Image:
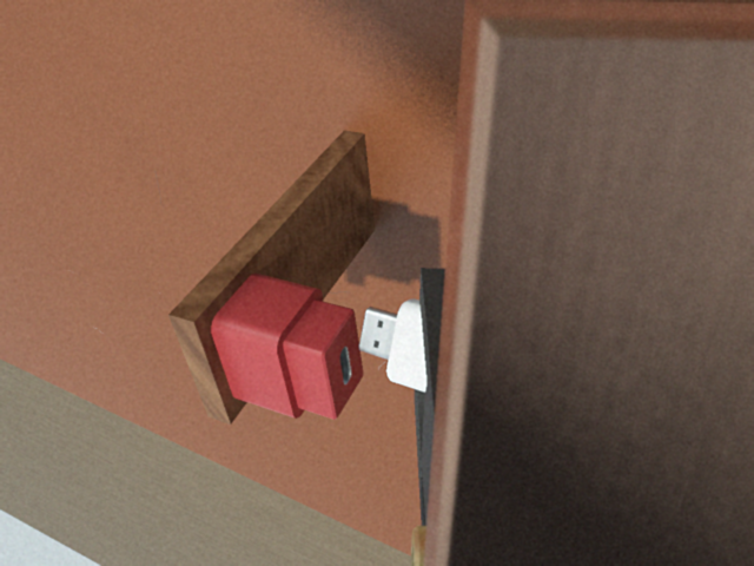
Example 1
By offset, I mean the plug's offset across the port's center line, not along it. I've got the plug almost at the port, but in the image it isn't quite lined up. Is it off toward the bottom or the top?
top

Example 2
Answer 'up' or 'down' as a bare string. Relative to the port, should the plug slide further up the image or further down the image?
down

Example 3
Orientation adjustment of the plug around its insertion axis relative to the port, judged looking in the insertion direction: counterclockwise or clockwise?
counterclockwise

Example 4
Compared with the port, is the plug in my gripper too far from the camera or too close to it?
It's too close to the camera.

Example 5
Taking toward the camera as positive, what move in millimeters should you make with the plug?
-3.2 mm

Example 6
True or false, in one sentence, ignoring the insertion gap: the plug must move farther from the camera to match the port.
True, it must move farther from the camera.

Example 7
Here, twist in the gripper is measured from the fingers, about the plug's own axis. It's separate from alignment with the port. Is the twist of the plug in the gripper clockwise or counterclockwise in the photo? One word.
clockwise

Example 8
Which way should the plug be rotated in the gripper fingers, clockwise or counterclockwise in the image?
Counterclockwise

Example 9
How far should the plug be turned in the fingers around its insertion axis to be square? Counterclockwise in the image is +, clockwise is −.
21°
